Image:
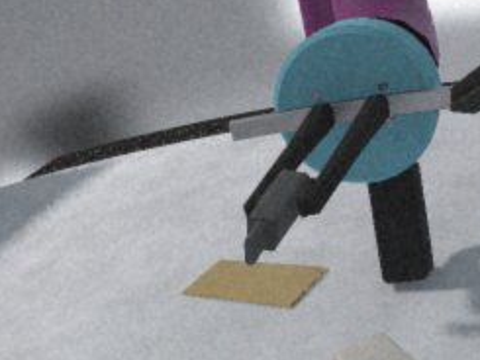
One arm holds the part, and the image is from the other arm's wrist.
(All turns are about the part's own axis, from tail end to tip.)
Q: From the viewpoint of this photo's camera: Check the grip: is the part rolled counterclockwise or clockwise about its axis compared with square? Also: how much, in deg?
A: Clockwise, 17°
